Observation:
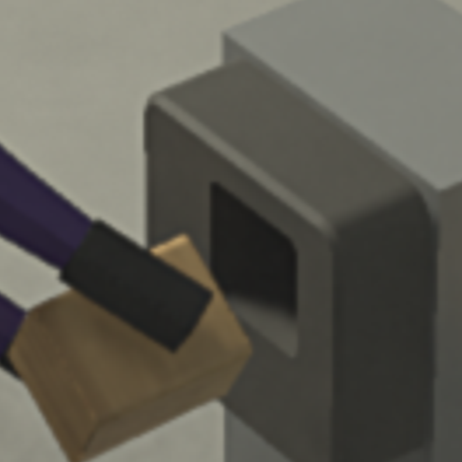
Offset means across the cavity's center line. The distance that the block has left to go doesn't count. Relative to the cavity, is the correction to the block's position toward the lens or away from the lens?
Away from the lens
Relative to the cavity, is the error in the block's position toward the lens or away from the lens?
Toward the lens
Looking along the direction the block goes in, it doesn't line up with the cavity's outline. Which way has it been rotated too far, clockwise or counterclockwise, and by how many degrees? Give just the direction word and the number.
clockwise 33
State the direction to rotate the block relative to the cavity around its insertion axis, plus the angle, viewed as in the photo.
counterclockwise, 33°
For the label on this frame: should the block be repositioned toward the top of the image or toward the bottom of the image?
Top
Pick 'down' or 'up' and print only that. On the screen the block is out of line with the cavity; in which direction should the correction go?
up
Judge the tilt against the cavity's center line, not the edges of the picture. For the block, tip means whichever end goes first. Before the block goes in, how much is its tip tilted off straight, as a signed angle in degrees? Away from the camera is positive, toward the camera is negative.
-8°
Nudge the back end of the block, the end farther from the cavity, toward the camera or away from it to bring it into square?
Toward the camera
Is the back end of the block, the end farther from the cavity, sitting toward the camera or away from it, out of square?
Away from it
